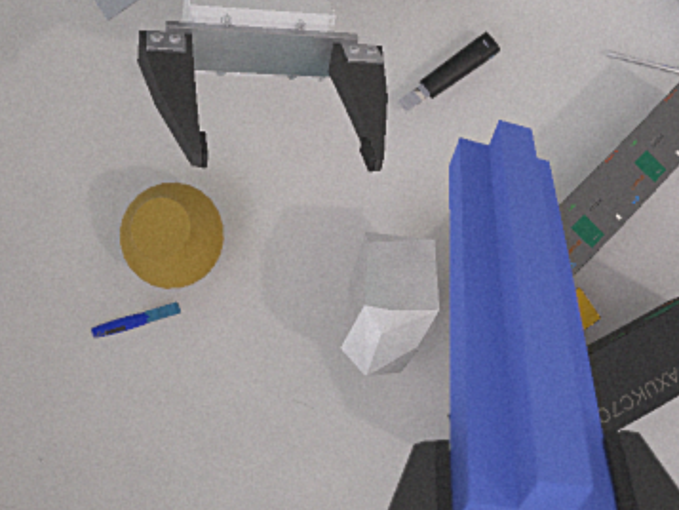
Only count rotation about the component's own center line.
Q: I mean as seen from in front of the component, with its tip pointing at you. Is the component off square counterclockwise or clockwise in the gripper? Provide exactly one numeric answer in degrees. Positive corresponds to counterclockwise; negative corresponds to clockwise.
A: +17
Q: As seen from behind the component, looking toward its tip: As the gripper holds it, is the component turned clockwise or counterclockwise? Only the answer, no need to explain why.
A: clockwise
